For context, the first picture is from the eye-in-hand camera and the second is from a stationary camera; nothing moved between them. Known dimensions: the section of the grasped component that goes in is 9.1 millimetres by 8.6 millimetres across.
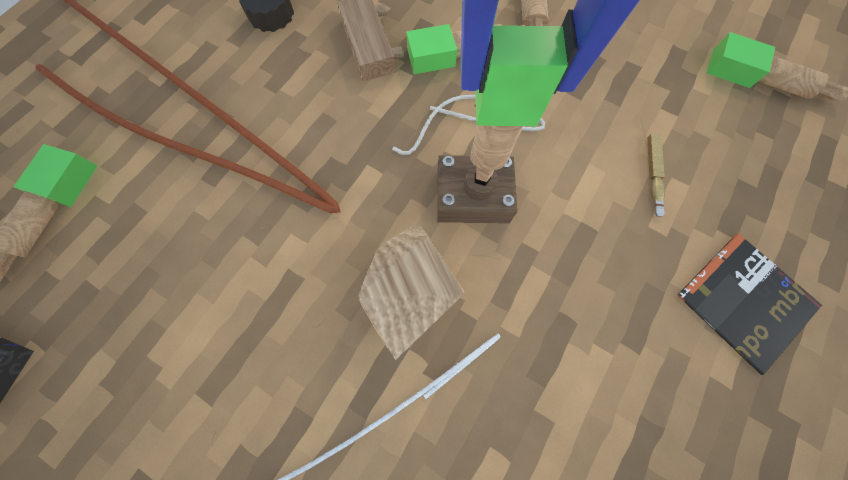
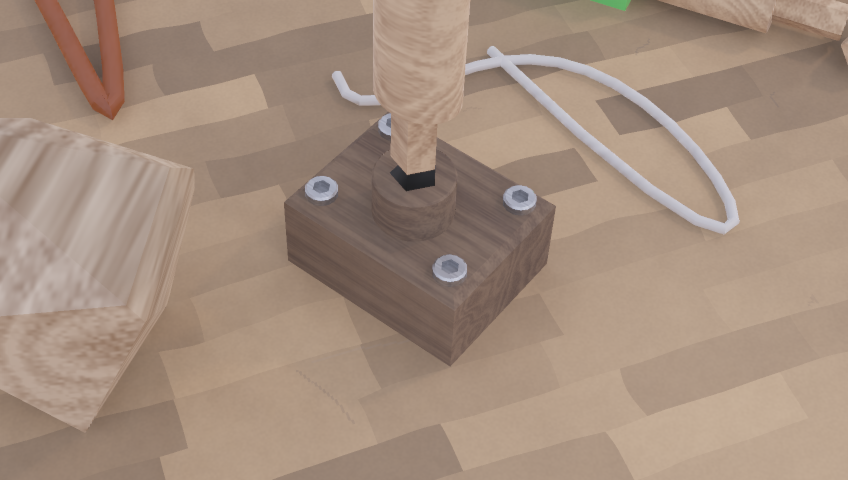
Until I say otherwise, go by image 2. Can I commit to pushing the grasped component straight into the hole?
Yes. It's lined up and straight, so guide it straight in.
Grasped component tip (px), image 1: [483, 174]
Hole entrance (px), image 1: [482, 178]
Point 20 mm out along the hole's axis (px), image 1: [488, 158]
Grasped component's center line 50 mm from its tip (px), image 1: [504, 112]
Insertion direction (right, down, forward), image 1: [0.00, 0.29, 0.96]
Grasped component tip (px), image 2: [415, 158]
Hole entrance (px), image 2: [414, 173]
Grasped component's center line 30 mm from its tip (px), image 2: [419, 41]
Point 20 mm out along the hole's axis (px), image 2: [417, 100]
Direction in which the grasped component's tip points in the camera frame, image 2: [-0.03, 0.64, 0.77]
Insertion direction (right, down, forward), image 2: [-0.03, 0.64, 0.77]
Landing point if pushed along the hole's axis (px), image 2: [414, 173]
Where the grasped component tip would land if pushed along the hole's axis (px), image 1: [482, 178]
